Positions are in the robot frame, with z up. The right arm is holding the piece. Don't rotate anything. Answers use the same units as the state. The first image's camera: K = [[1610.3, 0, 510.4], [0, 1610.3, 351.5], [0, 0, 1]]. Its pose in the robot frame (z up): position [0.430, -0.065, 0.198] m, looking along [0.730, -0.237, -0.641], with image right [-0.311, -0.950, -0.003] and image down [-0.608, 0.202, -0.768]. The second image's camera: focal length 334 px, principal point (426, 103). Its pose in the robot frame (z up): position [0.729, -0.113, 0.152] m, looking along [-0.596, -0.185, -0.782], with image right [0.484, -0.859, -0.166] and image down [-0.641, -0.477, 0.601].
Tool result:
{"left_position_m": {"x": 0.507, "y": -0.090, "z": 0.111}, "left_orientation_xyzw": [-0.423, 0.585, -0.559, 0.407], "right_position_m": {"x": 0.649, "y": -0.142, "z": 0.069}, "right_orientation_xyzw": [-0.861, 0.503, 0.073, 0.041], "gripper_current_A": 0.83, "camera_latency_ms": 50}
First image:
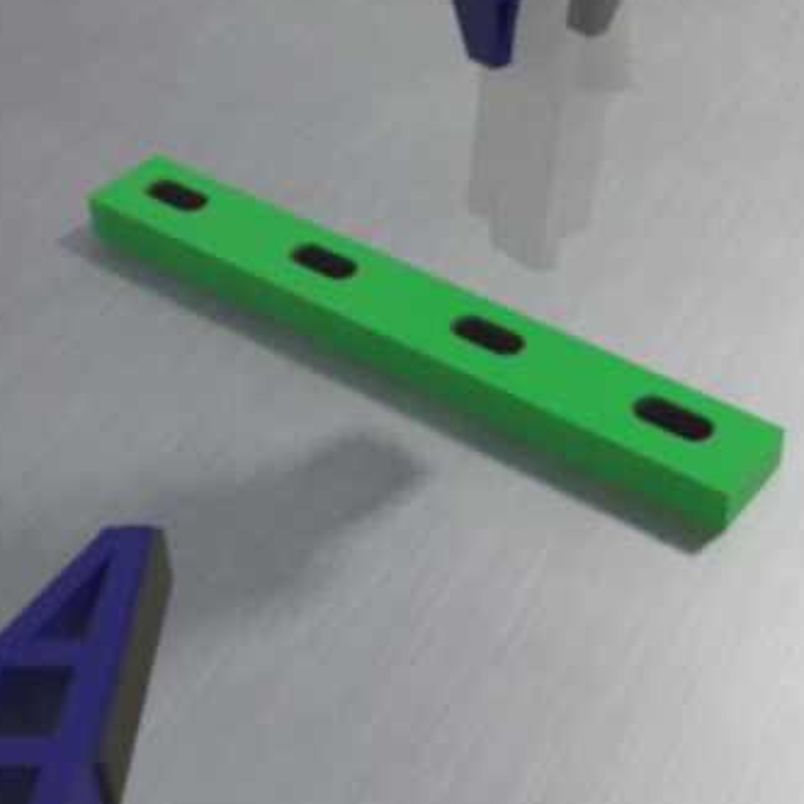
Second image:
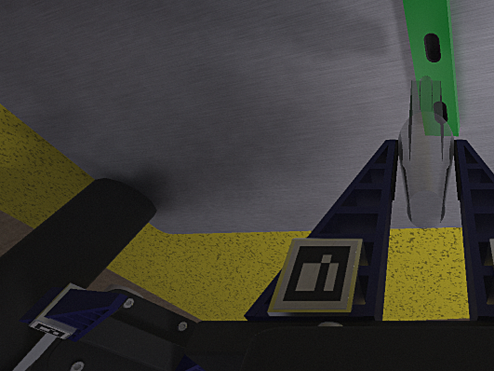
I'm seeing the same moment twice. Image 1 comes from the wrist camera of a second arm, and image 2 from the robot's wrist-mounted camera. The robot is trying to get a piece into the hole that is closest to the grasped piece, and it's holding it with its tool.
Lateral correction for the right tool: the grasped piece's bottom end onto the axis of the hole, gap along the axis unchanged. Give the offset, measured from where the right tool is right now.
{"x": 0.007, "y": 0.005, "z": 0.000}
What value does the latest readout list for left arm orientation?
[-0.423, 0.585, -0.559, 0.407]
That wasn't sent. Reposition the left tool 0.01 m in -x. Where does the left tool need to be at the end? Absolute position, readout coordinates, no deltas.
{"x": 0.497, "y": -0.090, "z": 0.111}
